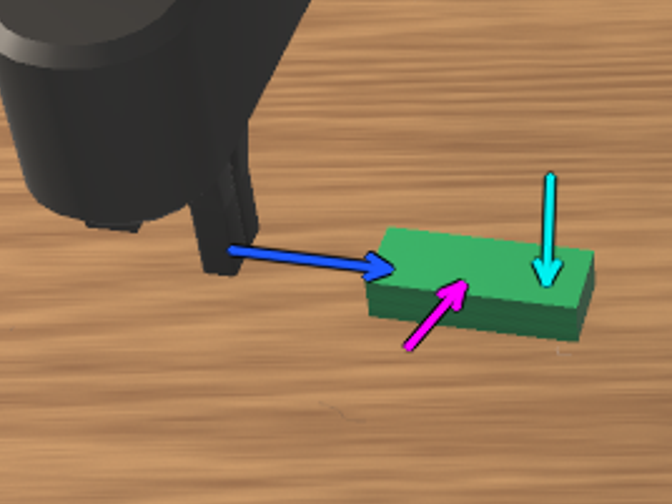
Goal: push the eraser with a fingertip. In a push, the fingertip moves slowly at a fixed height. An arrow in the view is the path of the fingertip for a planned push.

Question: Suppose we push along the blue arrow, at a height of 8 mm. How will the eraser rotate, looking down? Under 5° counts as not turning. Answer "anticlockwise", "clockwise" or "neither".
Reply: neither
